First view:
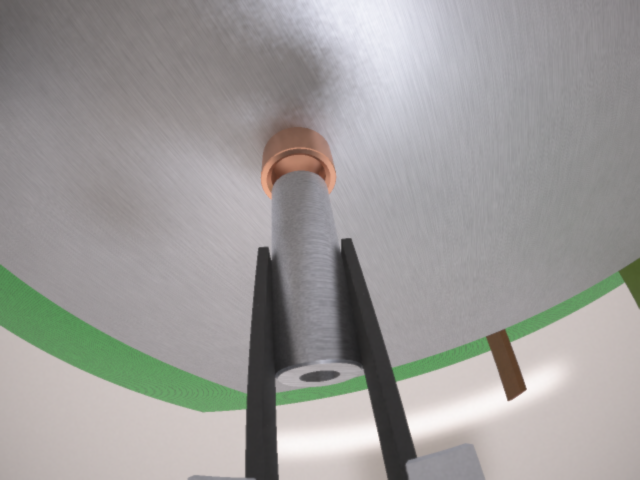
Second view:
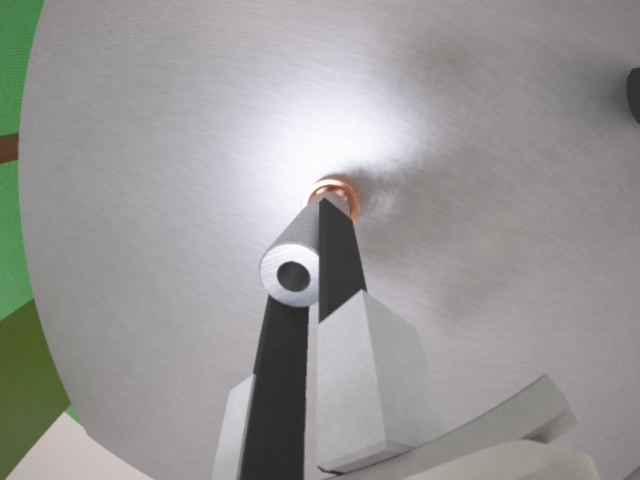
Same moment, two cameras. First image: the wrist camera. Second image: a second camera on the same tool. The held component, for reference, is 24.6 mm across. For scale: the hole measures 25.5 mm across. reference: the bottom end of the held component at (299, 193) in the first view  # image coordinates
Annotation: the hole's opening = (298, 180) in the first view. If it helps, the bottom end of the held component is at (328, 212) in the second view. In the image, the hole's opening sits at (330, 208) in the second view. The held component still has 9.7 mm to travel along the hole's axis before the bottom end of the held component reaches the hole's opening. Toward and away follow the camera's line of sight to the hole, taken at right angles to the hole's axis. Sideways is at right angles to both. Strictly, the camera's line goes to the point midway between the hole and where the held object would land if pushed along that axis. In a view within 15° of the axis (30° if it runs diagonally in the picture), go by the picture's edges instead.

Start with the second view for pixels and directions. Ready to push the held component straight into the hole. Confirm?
Yes. It's lined up and straight, so guide it straight in.
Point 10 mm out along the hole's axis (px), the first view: (299, 194)
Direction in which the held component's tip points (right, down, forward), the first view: [-0.11, -0.74, 0.66]
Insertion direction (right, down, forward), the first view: [-0.10, -0.74, 0.66]
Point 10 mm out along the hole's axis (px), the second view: (328, 212)
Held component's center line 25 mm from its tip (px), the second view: (320, 226)
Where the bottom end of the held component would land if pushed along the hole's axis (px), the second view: (330, 208)
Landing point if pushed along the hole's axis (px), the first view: (298, 180)
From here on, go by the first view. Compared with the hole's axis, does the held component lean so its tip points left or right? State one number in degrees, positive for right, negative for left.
-1
